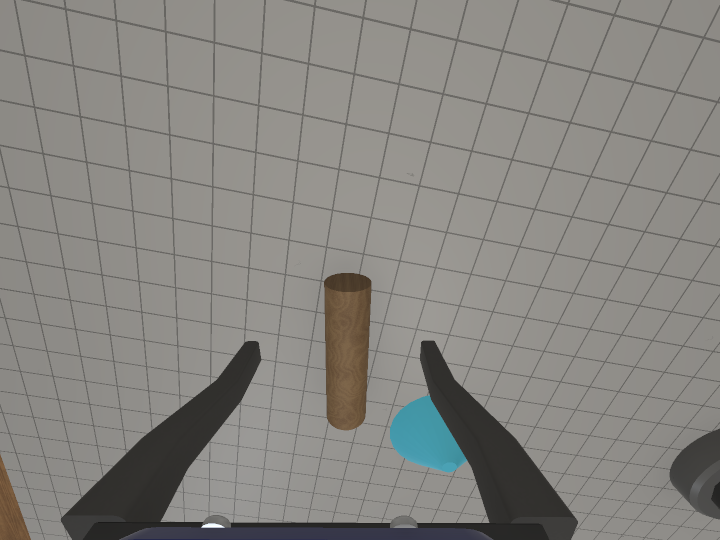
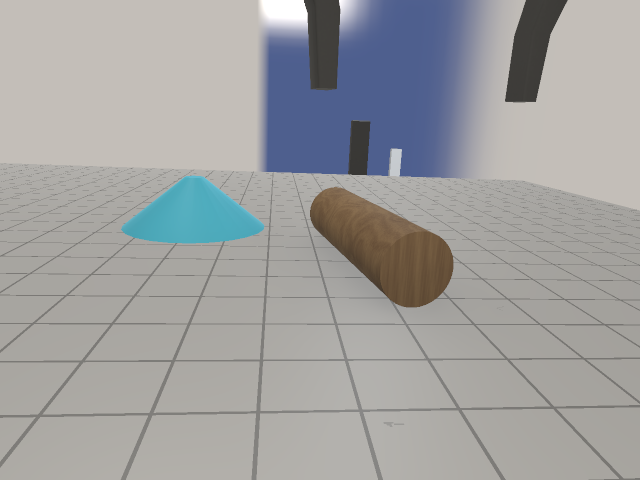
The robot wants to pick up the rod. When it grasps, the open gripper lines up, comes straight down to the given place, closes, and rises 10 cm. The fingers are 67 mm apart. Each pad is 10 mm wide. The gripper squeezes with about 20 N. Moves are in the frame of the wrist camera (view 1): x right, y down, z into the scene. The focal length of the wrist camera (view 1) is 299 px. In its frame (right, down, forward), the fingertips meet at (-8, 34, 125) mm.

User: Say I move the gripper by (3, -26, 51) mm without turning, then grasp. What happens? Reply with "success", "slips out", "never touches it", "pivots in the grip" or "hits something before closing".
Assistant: success

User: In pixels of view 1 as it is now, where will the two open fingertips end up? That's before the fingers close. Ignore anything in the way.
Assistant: (293, 283) and (407, 282)

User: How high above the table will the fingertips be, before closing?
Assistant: 16 mm

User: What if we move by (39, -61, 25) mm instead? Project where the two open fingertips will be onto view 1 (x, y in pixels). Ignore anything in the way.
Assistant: (354, 215) and (489, 214)

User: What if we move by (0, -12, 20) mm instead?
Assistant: (273, 315) and (412, 314)
